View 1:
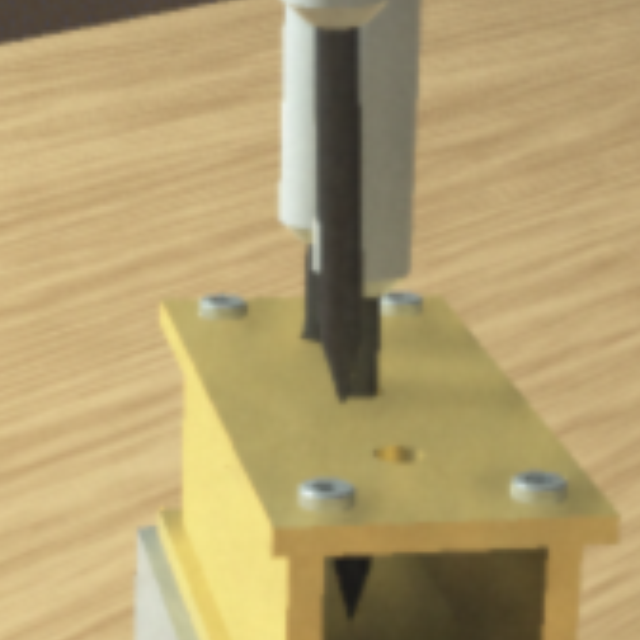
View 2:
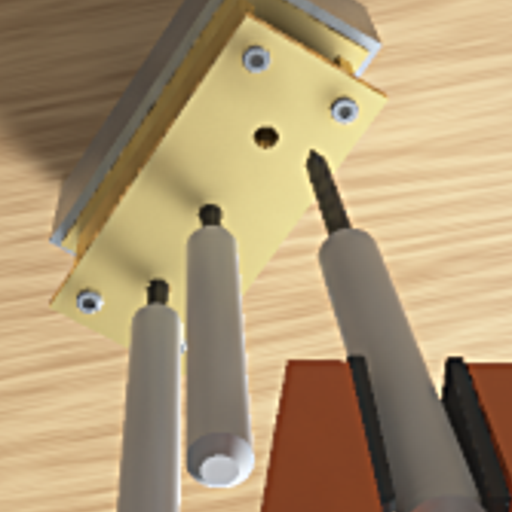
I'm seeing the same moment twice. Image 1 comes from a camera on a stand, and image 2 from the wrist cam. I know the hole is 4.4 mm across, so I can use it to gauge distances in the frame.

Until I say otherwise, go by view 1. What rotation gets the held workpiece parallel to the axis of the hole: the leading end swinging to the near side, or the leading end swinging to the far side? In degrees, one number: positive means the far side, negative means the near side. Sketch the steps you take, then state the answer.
If it were straight, the held workpiece would be seen about 72° from end-on
It's seen about 70° from end-on
Its tail end leans 72 - 70 = 2° to the near side, so its leading end points to the far side
Answer: -2
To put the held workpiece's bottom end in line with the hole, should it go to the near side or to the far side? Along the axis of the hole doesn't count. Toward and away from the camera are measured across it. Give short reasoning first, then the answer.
View 1: leading end at [342, 402], hole at [398, 454]
View 2: leading end at [311, 150], hole at [265, 137]
Let g be the gap along the axis, d the offset away from view 1's camera, and s the offset to the right in view 1
s ≈ -5.0 mm
In view 1 it looks 4.2 mm out along the axis: 0.95 g + 0.32 d = 4.2
In view 2 it looks 7.3 mm across the axis (right is positive): -0.79 d - 0.61 s = 7.3
Solving: g = 6.2 mm, d = -5.4 mm
Answer: far side
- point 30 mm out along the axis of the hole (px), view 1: [412, 112]
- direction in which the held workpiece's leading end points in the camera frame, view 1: [0.00, 0.93, 0.38]
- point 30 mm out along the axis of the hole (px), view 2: [278, 220]
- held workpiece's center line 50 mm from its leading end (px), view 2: [370, 317]
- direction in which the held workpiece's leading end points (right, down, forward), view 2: [-0.06, -0.36, 0.93]
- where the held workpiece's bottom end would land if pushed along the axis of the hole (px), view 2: [307, 134]
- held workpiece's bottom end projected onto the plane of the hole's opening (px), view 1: [340, 472]
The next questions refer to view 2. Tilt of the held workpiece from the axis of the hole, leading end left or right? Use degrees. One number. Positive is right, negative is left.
-3
